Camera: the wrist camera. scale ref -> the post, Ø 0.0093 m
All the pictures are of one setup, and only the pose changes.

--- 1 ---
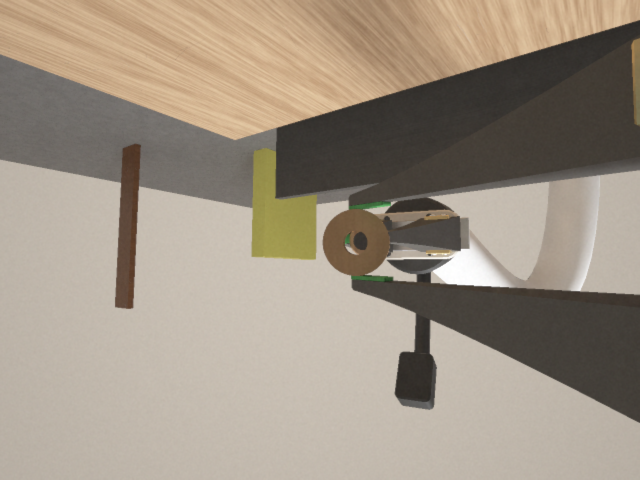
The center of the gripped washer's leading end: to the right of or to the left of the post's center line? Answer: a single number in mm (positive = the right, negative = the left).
0.0

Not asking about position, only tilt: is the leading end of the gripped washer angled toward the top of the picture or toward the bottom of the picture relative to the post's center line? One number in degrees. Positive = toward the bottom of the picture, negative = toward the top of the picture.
+1

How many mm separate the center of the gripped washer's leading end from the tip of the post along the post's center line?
Hard to tell from nearly end-on: about 15 to 35 mm. A look from the side would settle it.

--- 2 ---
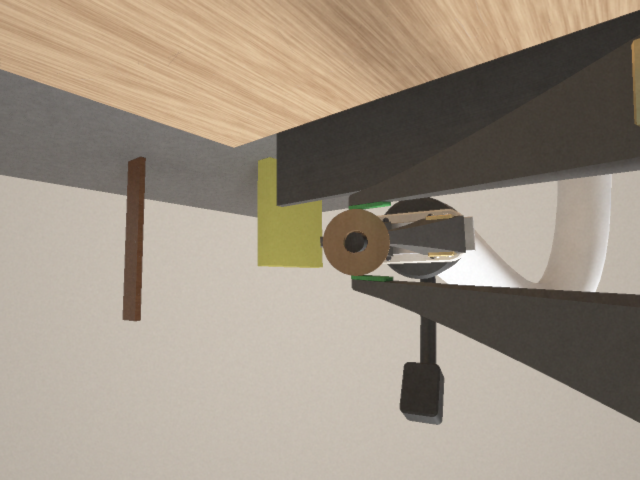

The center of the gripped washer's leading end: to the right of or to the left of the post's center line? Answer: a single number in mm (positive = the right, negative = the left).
+2.4

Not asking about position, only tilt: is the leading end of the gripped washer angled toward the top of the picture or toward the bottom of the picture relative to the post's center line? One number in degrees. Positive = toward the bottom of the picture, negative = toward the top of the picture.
+3

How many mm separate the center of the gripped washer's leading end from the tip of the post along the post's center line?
Hard to tell from nearly end-on: about 0 to 15 mm. A look from the side would settle it.
